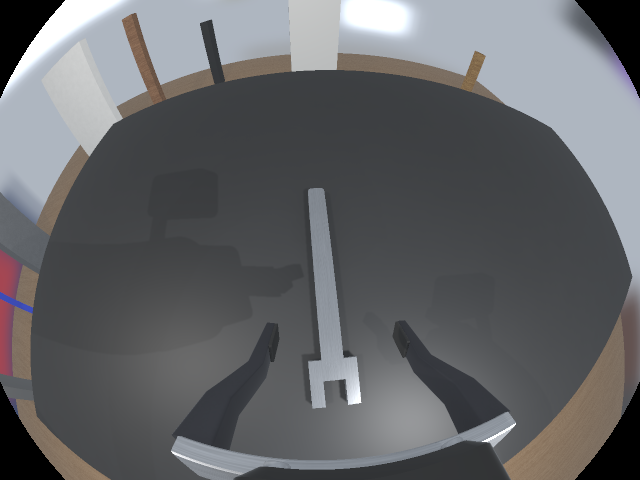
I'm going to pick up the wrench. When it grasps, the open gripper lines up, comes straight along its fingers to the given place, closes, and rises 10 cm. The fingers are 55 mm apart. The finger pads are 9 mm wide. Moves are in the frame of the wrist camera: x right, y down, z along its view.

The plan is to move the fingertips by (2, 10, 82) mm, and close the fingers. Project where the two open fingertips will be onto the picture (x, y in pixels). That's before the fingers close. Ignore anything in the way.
(299, 303) and (364, 302)

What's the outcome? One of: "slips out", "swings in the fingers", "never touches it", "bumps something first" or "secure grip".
never touches it
